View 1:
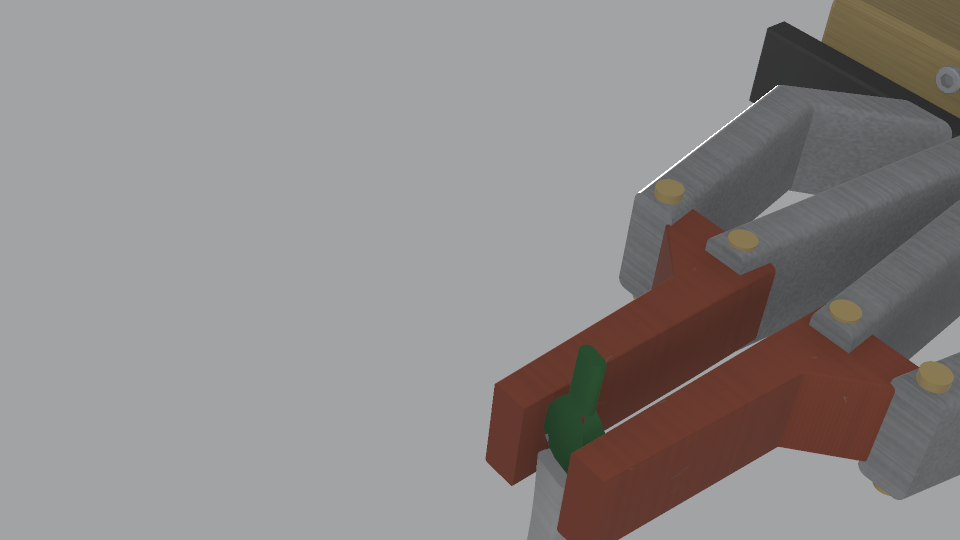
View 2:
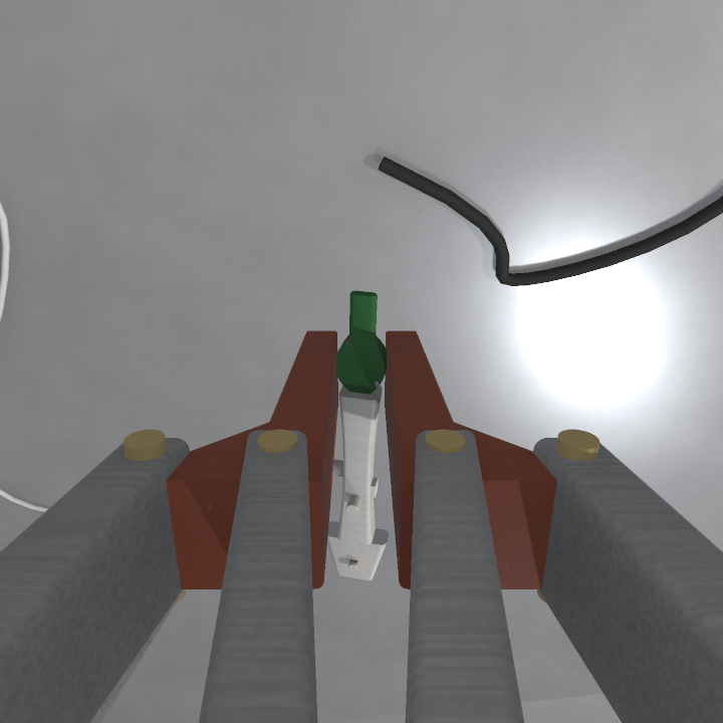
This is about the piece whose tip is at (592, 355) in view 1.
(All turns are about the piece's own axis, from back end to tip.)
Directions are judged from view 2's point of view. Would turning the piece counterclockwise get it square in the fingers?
Yes
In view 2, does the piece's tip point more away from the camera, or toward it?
Toward
